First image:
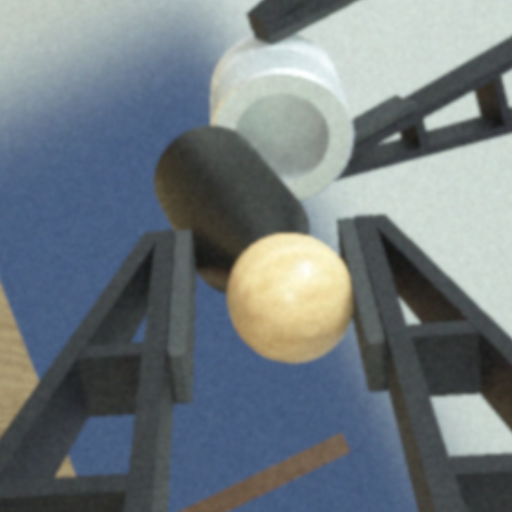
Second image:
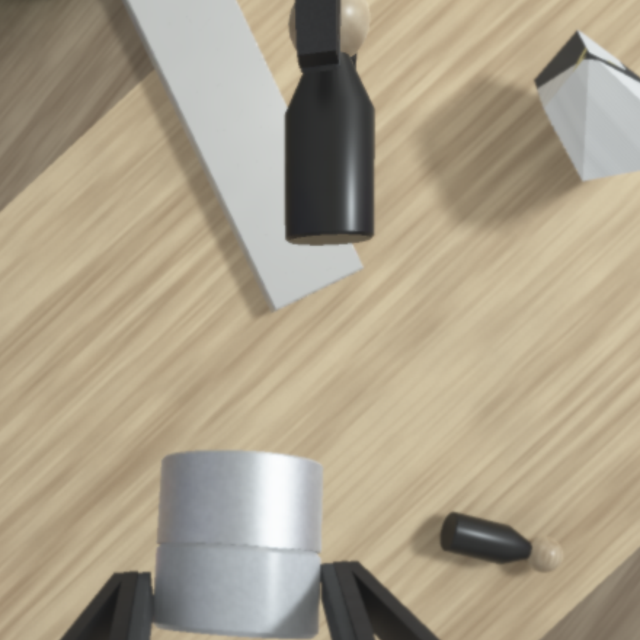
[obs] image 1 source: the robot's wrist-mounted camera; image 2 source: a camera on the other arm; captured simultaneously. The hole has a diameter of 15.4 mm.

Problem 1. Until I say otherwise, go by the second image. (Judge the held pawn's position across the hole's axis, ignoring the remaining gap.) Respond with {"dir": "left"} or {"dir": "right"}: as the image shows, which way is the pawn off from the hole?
{"dir": "right"}

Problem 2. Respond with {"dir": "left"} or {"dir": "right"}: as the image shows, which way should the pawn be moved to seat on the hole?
{"dir": "left"}

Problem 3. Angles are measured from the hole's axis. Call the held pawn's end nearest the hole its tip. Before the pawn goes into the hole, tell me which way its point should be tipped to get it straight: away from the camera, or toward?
Toward

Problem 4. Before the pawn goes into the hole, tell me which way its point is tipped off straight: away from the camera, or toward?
Away

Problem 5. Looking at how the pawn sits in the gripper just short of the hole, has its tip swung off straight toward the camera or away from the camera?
Its tip has swung 15° away from the camera.

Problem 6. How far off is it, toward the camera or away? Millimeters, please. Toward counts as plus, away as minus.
-9.2 mm

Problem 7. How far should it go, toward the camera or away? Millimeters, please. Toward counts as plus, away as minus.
+9.2 mm

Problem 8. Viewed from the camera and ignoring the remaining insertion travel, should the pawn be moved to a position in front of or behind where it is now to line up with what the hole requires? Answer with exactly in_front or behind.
in_front

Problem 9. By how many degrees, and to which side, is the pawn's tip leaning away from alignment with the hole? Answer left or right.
2 degrees, right

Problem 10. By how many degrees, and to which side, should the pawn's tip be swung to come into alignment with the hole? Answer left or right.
2 degrees, left
